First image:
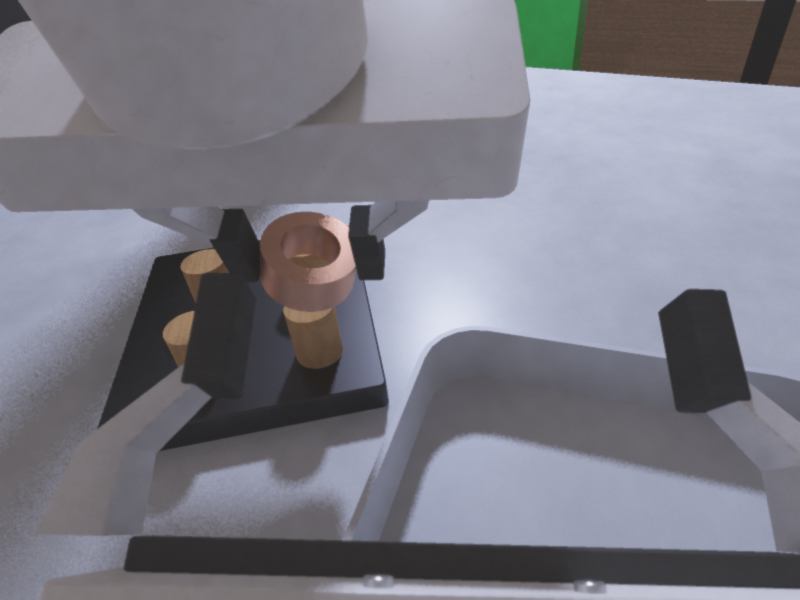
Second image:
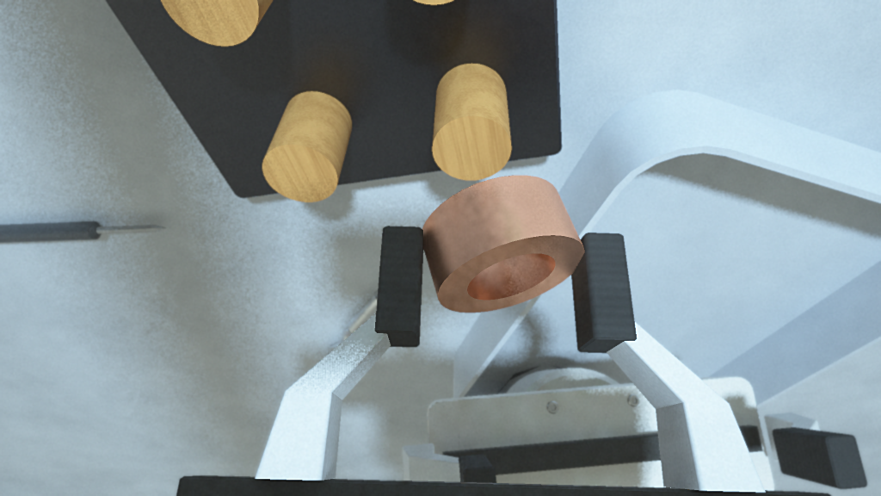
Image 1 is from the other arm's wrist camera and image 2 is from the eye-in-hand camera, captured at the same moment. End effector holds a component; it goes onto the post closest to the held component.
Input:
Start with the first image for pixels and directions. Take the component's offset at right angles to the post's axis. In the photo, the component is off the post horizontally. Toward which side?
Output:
The right side
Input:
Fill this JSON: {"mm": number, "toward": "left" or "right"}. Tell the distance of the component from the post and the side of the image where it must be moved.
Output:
{"mm": 2.7, "toward": "left"}
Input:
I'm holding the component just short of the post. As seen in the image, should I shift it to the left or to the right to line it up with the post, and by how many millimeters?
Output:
To the left, 2.7 mm
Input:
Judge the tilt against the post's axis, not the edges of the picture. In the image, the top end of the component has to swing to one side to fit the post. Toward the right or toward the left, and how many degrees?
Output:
Toward the left, 12.4°
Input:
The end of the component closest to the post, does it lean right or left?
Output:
It leans left.
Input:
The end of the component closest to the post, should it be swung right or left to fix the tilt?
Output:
It should be swung right.
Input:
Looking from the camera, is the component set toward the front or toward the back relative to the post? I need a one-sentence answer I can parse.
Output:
It is set toward the front.
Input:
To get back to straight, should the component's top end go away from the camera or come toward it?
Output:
Away
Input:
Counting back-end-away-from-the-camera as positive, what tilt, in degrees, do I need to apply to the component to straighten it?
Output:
16.9 degrees
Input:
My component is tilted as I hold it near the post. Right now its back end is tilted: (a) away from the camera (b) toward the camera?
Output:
b
